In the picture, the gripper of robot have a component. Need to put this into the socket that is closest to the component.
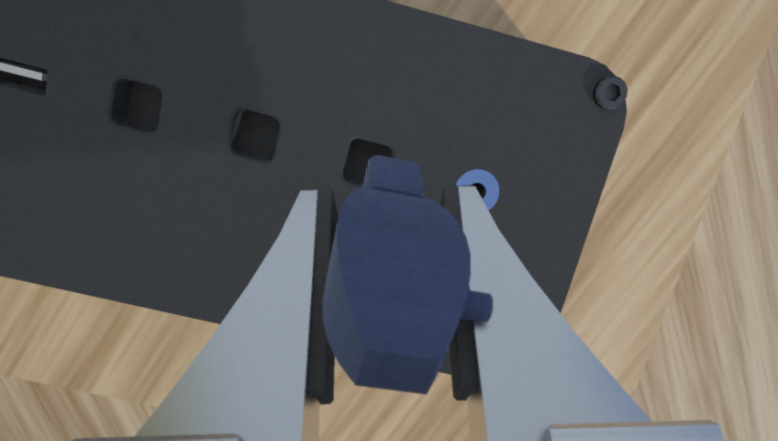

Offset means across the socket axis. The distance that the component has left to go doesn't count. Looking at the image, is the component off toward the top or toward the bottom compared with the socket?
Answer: It's off toward the bottom of the image.
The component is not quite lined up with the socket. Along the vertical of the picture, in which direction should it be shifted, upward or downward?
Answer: Upward
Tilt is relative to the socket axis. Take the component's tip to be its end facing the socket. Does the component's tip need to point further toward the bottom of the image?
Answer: Yes
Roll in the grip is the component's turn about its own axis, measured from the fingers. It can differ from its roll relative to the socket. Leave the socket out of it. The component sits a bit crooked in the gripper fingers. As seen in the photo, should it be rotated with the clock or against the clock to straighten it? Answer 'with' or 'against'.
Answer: against
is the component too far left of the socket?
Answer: no
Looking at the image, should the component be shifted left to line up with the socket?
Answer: Yes
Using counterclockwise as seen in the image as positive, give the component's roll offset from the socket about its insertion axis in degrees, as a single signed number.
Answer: 2
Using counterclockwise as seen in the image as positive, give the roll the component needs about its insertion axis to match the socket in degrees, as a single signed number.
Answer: -2
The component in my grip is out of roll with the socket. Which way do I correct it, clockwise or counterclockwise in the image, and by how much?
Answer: Clockwise, by 2°.
